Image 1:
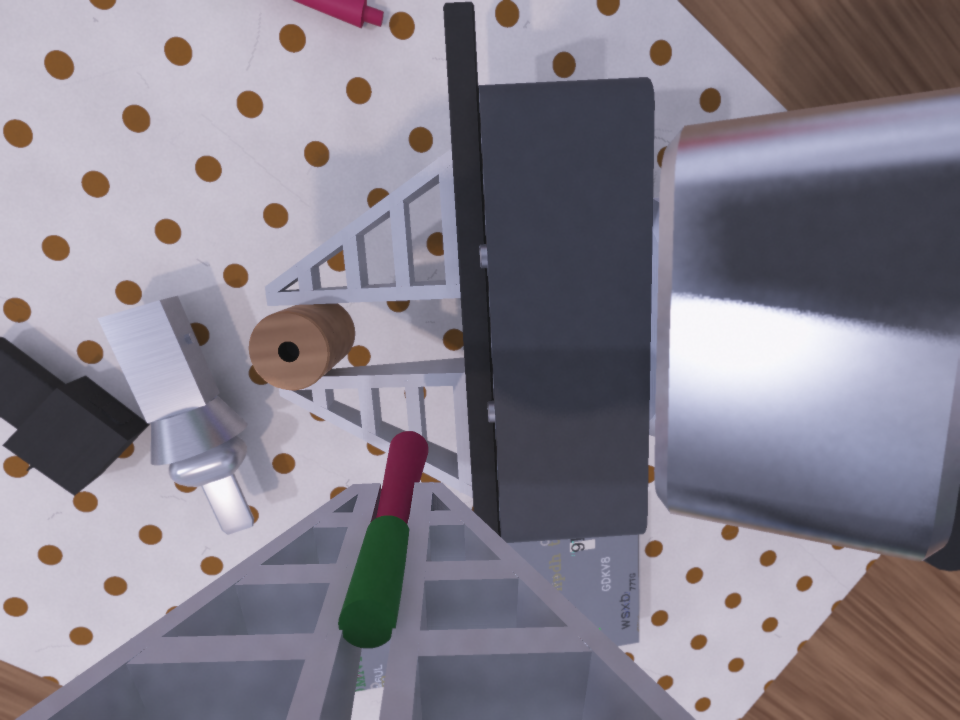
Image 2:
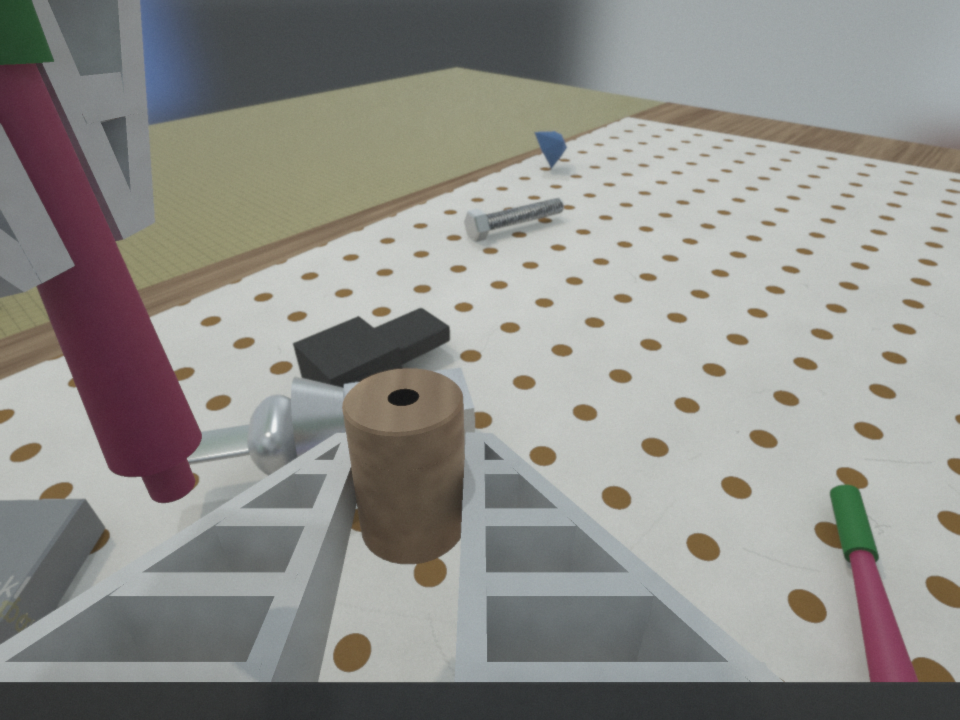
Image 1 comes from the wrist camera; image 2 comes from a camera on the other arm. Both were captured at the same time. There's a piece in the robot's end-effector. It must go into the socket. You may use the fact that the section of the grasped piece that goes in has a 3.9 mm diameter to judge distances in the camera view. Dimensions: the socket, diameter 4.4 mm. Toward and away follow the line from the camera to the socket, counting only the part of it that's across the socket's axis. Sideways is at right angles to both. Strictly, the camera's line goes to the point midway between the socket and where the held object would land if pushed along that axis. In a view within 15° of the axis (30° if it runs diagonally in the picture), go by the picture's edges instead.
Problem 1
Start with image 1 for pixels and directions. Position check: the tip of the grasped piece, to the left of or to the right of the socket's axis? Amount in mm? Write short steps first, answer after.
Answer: Tip at [411, 439], socket at [288, 351]
Gap along the axis ≈ 5.8 mm
Pushed straight in, it lands at [414, 429]
Its miss has a component of 121.8 px to the right
Scale that way ≈ 4.77 px/mm
Offset = 121.8 / 4.77 = 25.5 mm
So: Right, 25.5 mm
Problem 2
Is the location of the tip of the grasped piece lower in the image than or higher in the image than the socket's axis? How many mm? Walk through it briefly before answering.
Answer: Tip at [411, 439], socket at [288, 351]
Gap along the axis ≈ 5.8 mm
Pushed straight in, it lands at [414, 429]
Its miss has a component of 77.8 px toward the bottom of the picture
Scale that way ≈ 4.6 px/mm
Offset = 77.8 / 4.6 = 16.9 mm
So: Lower, 16.9 mm
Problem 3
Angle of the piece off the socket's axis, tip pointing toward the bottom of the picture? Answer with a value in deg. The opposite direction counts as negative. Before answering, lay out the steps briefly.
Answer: Tip at [411, 439]
50 mm back along its center line: [371, 607]
If it were straight, that would be at [356, 602]
The difference has a component of 5.7 px toward the bottom of the picture
At about 7.77 px/mm, that's 5.7 / 7.77 = 0.7 mm
Its back end leans asin(0.7 / 50) = 1° that way, so its tip points toward the top of the picture
So: -1
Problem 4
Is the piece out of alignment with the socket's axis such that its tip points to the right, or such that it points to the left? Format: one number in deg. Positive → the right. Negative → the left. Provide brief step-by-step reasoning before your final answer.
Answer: Tip at [411, 439]
50 mm back along its center line: [371, 607]
If it were straight, that would be at [356, 602]
The difference has a component of 14.5 px to the right
At about 8.88 px/mm, that's 14.5 / 8.88 = 1.6 mm
Its back end leans asin(1.6 / 50) = 2° that way, so its tip points to the left
So: -2
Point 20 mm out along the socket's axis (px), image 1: [248, 376]
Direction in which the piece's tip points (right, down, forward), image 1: [-0.03, -0.24, 0.97]
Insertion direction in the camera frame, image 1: [0.00, -0.22, 0.97]
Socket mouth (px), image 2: [403, 397]
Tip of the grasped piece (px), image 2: [173, 488]
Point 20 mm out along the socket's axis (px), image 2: [391, 258]
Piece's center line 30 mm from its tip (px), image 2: [31, 154]
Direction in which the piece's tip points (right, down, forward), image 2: [0.02, 0.86, 0.52]
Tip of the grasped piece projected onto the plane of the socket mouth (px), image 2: [189, 533]
